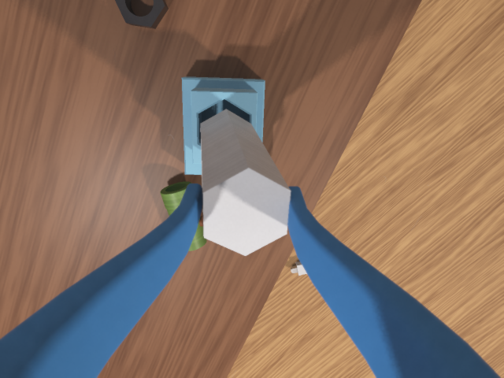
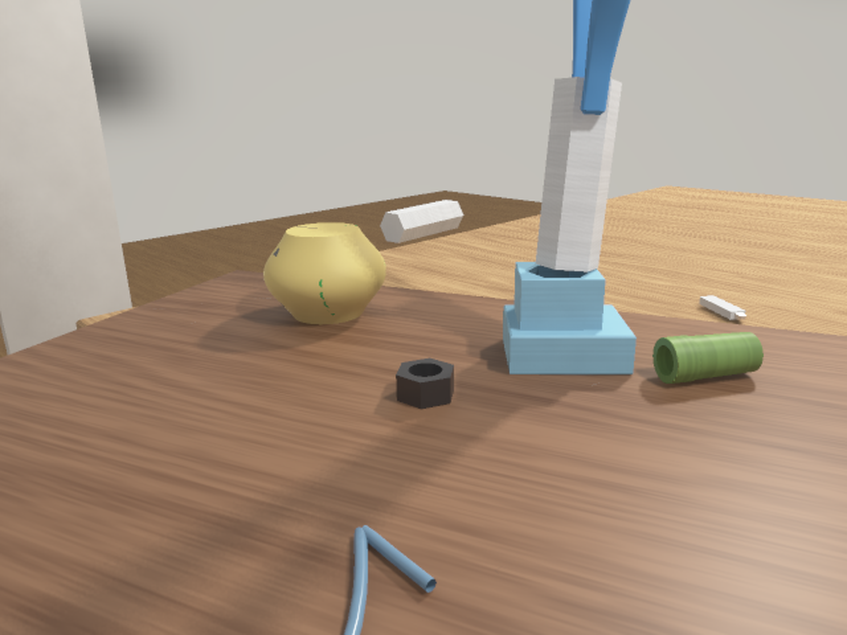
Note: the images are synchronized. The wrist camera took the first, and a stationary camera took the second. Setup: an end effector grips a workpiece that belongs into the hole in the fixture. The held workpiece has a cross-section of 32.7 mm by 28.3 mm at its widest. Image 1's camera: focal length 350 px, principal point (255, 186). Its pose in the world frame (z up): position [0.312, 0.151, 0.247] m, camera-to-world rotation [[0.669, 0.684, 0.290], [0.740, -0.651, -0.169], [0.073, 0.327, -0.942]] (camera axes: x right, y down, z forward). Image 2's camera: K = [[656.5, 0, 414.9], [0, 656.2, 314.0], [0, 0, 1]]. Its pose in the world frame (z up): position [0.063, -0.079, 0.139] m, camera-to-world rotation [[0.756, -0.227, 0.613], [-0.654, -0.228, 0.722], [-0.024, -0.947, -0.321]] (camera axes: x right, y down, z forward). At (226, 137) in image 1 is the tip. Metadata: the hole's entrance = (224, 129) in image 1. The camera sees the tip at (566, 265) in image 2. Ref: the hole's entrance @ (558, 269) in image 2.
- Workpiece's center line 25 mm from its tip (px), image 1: (229, 151)
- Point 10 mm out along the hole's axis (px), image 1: (224, 132)
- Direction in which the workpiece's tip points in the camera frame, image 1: [-0.15, -0.40, 0.90]
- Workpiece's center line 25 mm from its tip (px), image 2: (572, 217)
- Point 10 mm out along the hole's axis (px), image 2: (558, 251)
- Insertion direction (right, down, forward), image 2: [0.02, 0.95, 0.32]
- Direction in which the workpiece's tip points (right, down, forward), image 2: [-0.06, 0.97, 0.25]
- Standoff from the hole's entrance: 2 mm
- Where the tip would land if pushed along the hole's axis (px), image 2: (566, 269)
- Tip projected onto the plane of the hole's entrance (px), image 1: (226, 137)
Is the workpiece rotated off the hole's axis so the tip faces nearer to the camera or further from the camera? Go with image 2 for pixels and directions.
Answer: Nearer
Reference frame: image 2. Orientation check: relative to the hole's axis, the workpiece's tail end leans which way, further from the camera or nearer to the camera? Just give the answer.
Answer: Further
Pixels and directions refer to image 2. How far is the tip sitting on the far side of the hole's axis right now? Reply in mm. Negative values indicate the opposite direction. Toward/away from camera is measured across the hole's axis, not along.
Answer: +2
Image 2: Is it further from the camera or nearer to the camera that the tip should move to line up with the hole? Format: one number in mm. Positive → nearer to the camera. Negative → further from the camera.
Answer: +2
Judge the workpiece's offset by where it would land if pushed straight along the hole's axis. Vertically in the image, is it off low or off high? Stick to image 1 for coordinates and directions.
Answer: Low
